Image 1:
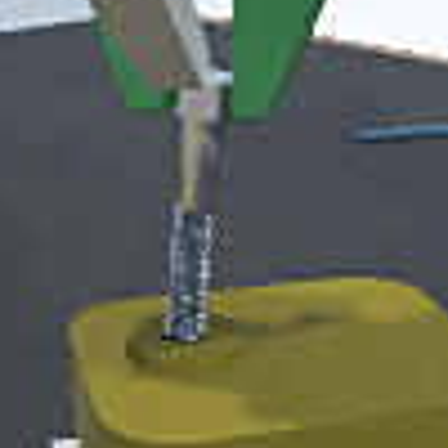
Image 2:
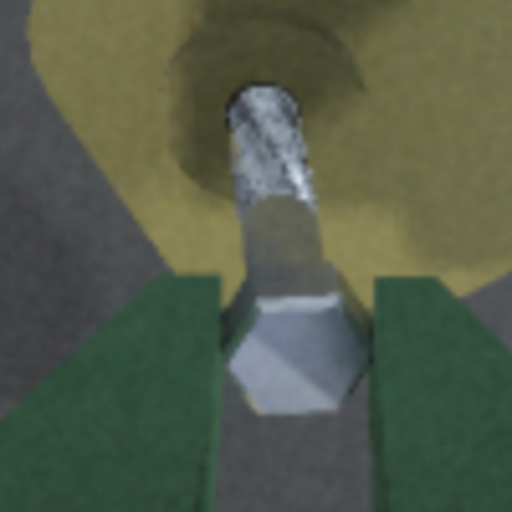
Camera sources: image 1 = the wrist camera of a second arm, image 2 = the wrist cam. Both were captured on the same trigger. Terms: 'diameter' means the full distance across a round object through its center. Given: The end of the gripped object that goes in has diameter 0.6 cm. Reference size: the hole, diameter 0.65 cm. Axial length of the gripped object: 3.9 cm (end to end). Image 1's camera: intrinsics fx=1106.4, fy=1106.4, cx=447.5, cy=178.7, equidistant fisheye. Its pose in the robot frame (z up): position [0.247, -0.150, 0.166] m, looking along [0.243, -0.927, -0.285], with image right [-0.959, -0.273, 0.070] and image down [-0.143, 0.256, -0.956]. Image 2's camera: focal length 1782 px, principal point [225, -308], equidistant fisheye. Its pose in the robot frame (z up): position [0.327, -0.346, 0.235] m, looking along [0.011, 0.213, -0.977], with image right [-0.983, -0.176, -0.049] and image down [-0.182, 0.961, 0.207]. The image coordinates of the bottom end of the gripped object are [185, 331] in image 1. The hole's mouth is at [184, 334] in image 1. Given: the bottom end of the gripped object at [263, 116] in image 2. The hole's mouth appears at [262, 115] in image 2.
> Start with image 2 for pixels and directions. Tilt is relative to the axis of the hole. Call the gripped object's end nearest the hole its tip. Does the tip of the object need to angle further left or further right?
Further right
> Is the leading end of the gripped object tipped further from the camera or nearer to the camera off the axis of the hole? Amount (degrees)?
1 degree further
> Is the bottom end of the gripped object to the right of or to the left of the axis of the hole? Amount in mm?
0 mm
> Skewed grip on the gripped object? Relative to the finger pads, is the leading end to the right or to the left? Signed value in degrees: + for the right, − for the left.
-5
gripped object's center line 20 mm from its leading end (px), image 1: [196, 203]
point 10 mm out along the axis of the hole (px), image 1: [183, 271]
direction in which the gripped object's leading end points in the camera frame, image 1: [-0.16, 0.94, 0.29]
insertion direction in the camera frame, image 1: [-0.07, 0.96, 0.29]
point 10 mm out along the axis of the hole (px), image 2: [258, 168]
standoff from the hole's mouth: 0 mm
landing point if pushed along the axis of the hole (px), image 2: [263, 114]
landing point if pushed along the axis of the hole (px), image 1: [185, 333]
